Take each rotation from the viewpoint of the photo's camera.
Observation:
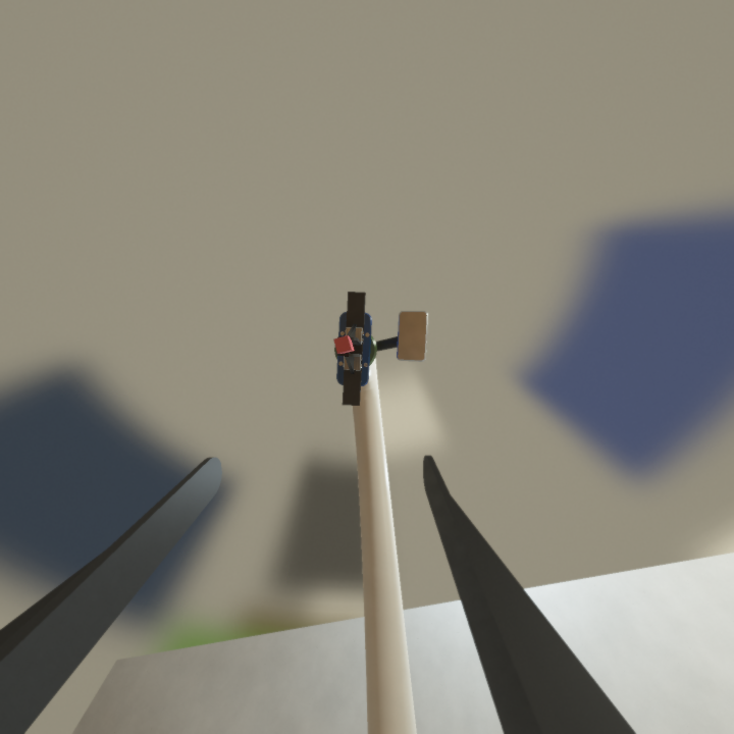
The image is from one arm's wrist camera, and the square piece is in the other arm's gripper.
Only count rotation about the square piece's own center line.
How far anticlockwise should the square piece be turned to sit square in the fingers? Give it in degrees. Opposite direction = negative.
-18
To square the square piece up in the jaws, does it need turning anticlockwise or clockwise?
Clockwise
